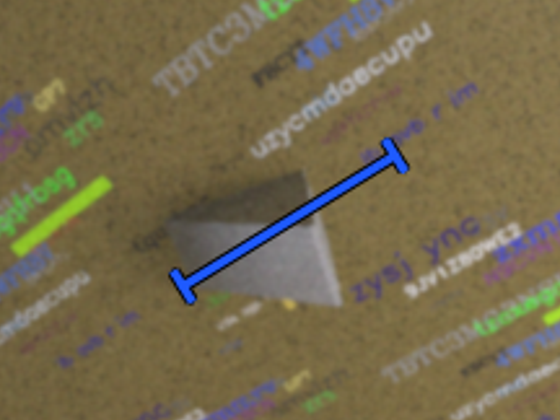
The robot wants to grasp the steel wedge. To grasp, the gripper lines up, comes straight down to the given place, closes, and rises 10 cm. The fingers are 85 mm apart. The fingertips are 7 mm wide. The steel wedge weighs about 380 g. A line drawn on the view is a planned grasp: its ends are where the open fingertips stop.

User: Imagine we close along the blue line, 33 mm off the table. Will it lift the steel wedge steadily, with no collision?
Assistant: No.
